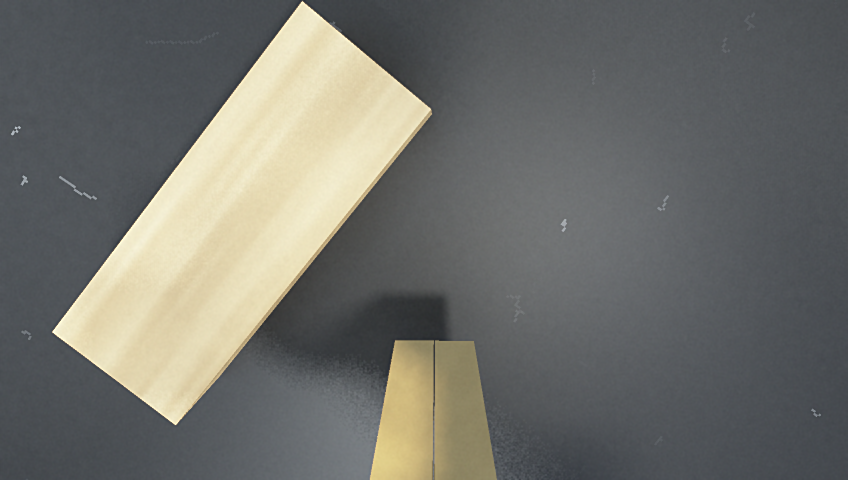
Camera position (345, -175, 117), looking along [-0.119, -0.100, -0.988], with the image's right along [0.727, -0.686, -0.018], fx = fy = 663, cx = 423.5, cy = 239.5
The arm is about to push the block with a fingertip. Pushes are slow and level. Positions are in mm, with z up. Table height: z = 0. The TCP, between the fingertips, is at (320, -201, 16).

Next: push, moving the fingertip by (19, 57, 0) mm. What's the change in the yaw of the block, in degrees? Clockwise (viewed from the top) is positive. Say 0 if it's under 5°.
-45
